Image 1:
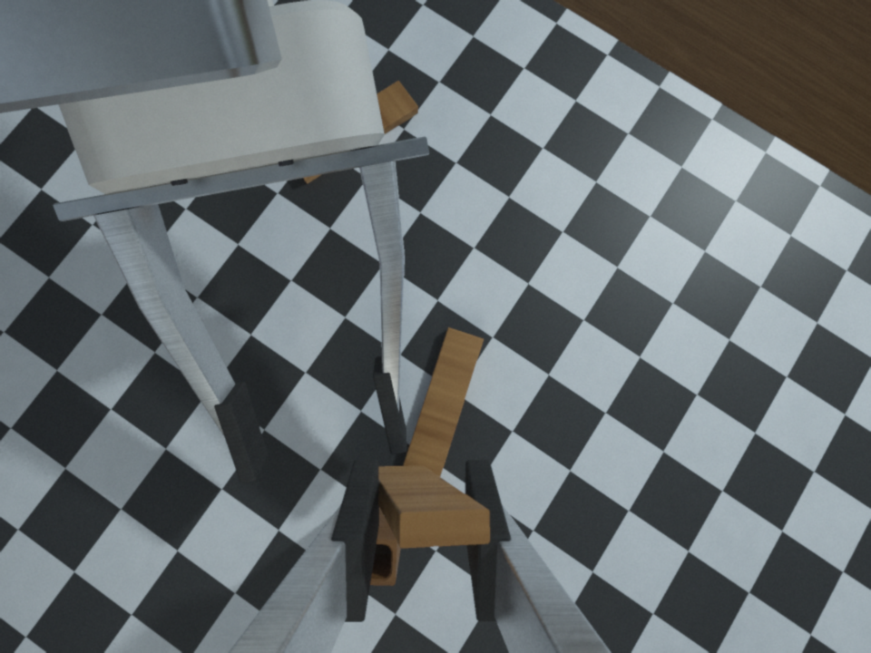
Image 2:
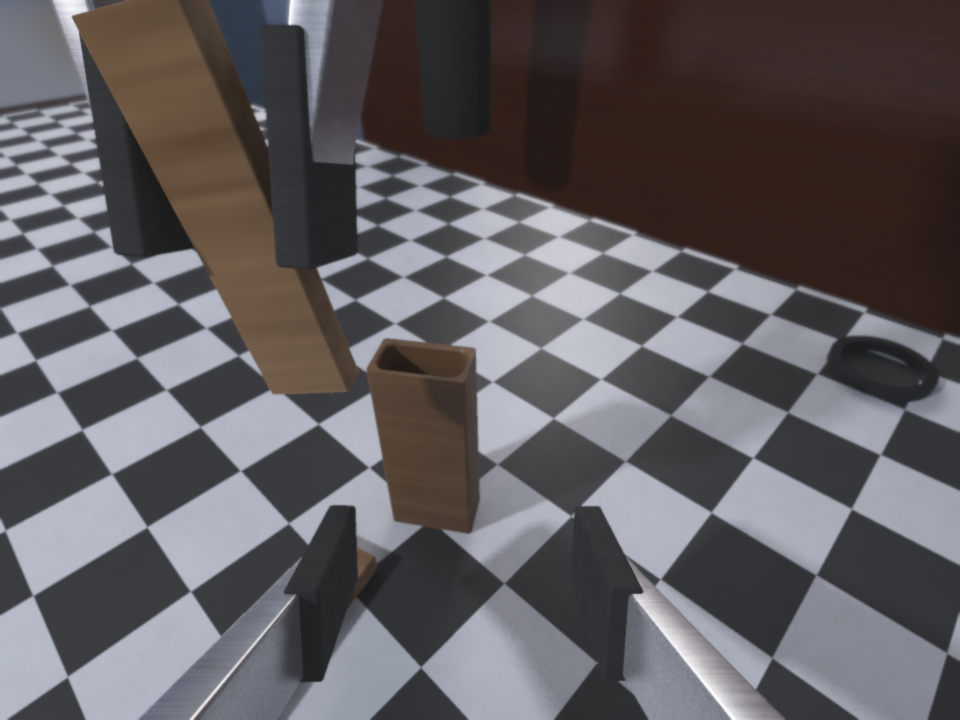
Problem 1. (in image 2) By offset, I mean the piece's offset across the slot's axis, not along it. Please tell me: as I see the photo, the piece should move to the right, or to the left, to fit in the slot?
To the right

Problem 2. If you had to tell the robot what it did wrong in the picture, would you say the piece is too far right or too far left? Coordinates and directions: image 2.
I'd say it's too far left.

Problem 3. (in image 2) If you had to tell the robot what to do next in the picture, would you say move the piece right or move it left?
I'd say move it right.

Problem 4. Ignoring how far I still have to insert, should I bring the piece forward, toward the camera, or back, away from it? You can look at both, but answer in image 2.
I should bring it back.

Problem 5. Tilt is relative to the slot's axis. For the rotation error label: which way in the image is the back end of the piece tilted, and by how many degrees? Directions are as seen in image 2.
Left, 9°

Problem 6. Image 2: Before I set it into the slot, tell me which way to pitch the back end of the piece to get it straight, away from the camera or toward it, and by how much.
Toward the camera by 5°
